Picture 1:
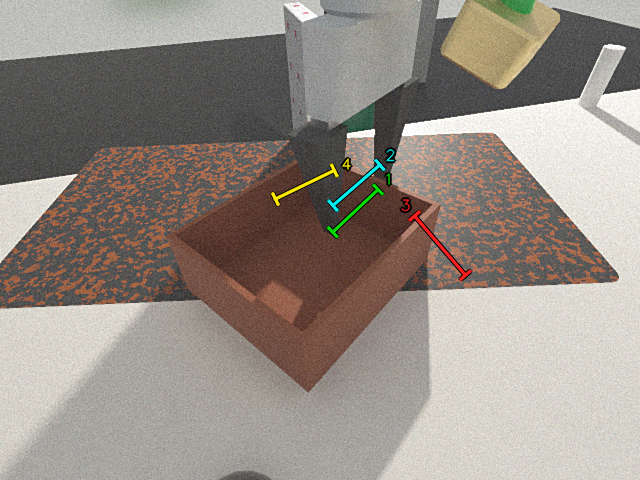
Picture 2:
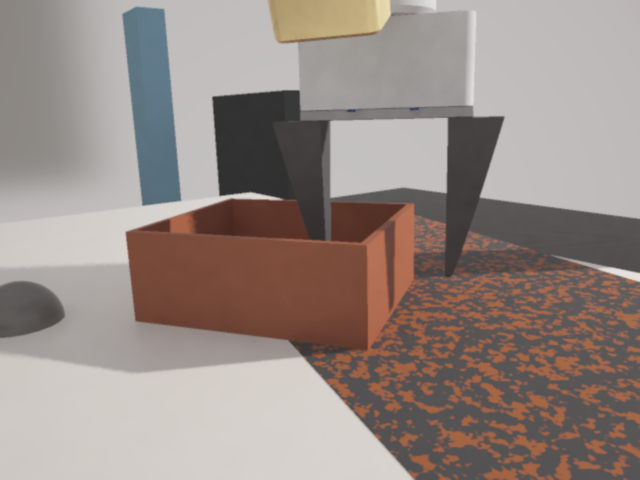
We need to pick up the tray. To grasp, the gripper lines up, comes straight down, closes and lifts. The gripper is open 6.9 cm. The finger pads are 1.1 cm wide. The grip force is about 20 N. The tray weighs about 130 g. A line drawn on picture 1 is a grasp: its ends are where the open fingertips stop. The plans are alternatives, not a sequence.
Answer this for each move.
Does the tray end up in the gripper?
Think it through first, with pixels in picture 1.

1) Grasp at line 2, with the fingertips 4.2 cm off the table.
Open fingertips: (332, 205) and (379, 164)
Way in: clear.
The fingers overlap it by 1.0 cm from their tips.
Width at the pads: 0.4 cm
Once gripped, the pads press on it head-on.
Weight: about 130 g
Center of mass: (310, 255), 6.7 cm horizontally from the middle of where it's gripped
The pads can hold that.
Answer: Yes.

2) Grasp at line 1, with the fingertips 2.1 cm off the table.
Open fingertips: (332, 232) and (378, 189)
Way in: clear.
The fingers overlap it by 3.2 cm from their tips.
Width at the pads: 0.4 cm
Once gripped, the pads press on it head-on.
Weight: about 130 g
Center of mass: (310, 255), 6.7 cm horizontally from the middle of where it's gripped
The pads can hold that.
Answer: Yes.
